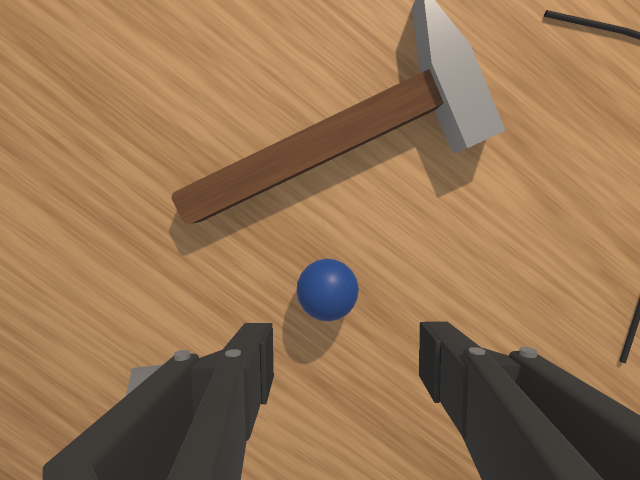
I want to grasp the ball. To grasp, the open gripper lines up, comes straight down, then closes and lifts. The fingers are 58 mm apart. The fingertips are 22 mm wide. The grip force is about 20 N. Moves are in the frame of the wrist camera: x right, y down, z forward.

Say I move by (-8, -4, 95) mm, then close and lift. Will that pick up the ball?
No.
